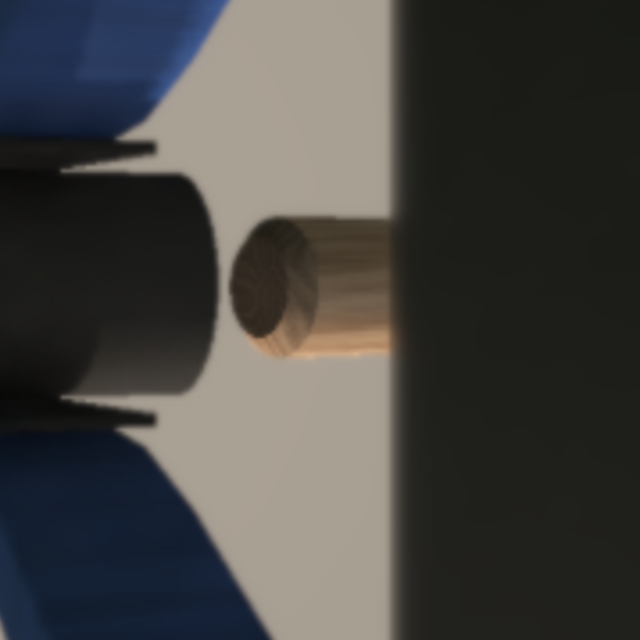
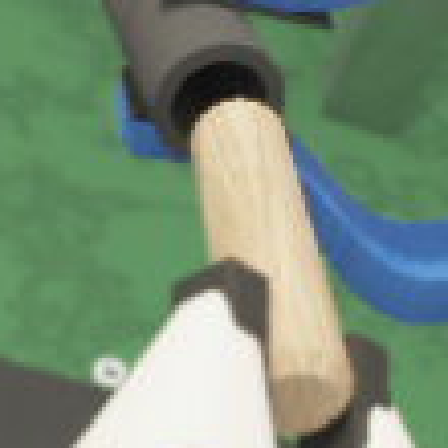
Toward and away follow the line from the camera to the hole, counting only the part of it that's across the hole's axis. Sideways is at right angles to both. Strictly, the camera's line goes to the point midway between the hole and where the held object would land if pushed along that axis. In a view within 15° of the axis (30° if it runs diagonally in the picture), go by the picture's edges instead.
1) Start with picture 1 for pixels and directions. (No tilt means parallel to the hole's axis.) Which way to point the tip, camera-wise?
Away from the camera.
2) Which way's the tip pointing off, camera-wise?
Toward the camera.
